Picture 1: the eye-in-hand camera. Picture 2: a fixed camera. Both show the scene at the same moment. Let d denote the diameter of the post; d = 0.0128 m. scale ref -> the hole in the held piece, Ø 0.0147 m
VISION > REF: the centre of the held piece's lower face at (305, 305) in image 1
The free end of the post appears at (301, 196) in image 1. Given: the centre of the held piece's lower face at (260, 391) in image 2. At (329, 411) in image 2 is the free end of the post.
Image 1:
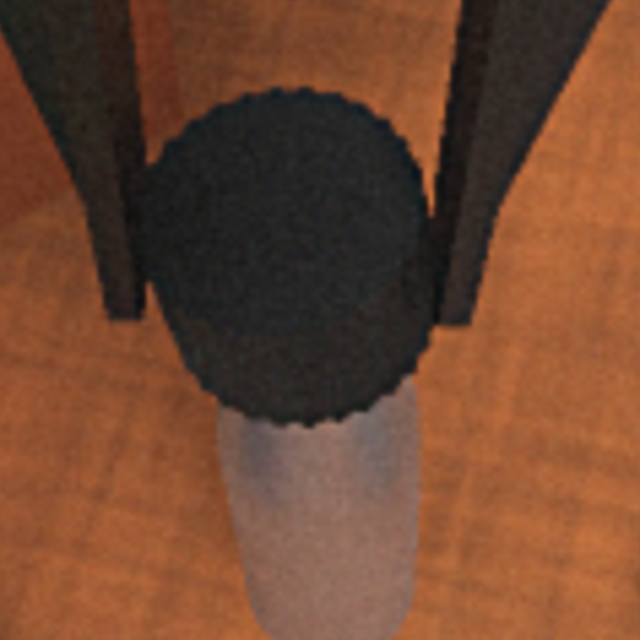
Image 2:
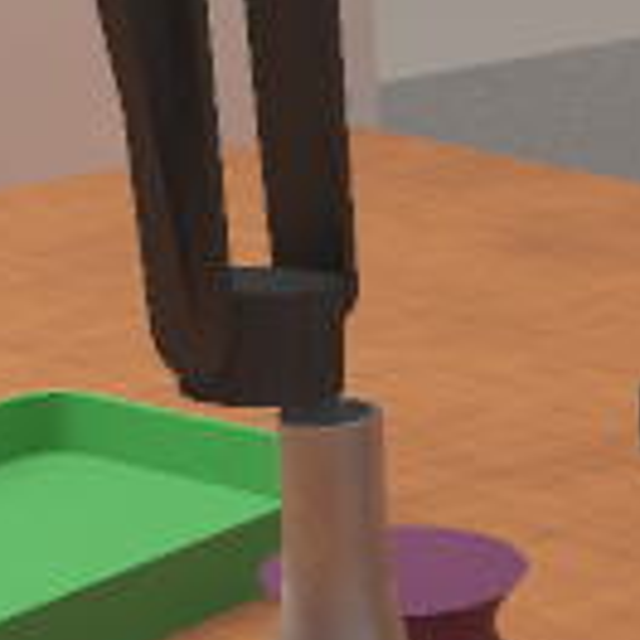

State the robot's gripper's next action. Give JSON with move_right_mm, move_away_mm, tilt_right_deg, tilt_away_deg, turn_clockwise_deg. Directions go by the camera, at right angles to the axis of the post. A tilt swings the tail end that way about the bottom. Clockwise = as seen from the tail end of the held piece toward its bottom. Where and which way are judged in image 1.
{"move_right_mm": 0.3, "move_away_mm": 10.4, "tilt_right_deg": 6, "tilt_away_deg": 0, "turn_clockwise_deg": 0}
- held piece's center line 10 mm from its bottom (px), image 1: (285, 235)
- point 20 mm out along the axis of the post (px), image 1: (289, 35)
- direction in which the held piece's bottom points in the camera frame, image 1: [0.14, 0.49, 0.86]
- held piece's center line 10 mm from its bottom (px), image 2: (261, 309)
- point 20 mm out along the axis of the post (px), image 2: (321, 247)
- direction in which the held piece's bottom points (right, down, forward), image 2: [-0.01, 0.98, 0.18]
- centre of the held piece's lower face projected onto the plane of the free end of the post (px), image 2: (260, 400)
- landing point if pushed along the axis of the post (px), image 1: (306, 313)
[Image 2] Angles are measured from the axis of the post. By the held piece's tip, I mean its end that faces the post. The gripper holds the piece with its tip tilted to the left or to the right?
The tip is tilted to the left.
